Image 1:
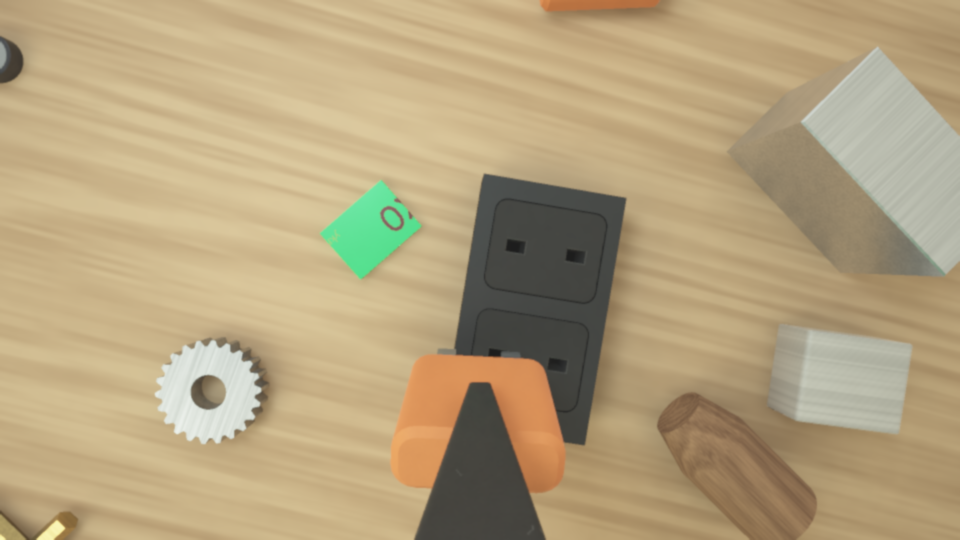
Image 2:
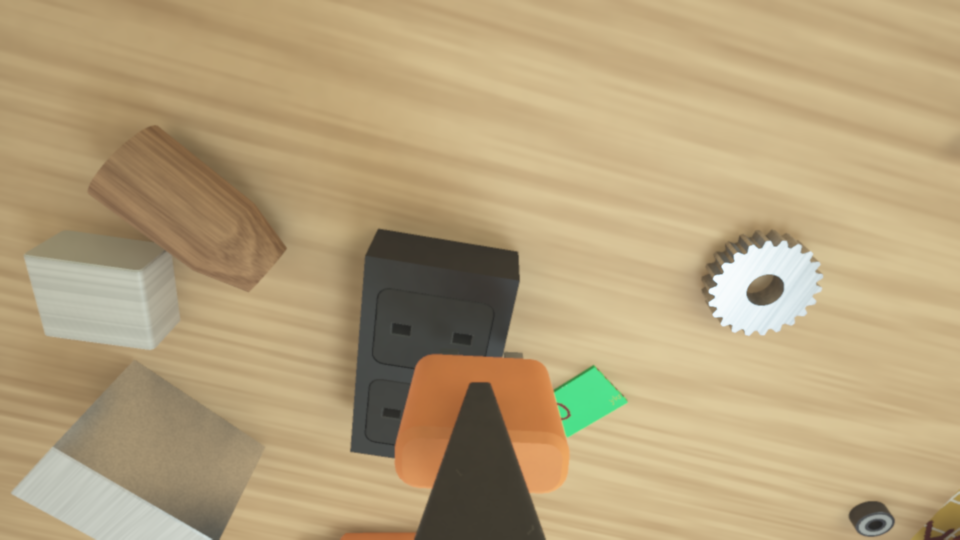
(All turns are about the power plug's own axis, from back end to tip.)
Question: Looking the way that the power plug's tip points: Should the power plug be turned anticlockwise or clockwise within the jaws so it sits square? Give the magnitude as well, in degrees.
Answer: 3° anticlockwise
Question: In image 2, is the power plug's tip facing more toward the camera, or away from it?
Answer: away
